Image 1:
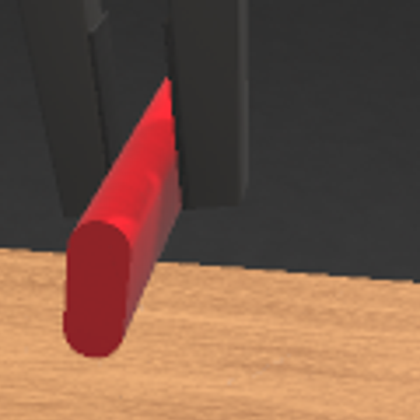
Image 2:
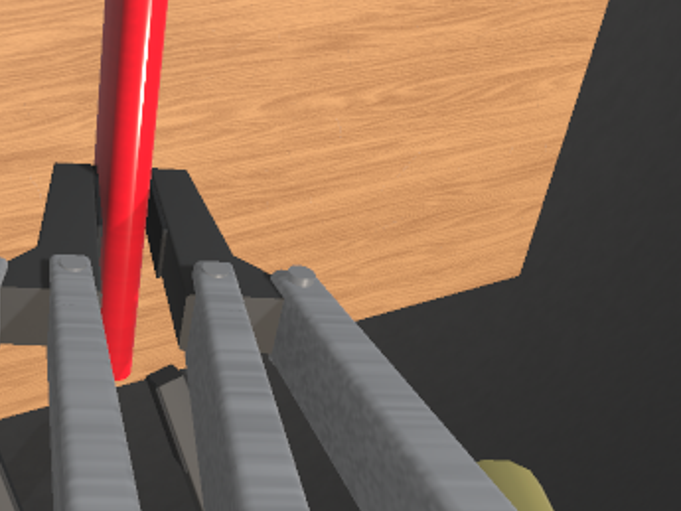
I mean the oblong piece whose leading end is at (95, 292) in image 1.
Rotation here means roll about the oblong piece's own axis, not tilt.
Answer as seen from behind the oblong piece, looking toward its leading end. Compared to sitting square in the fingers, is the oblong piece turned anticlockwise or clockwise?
Anticlockwise
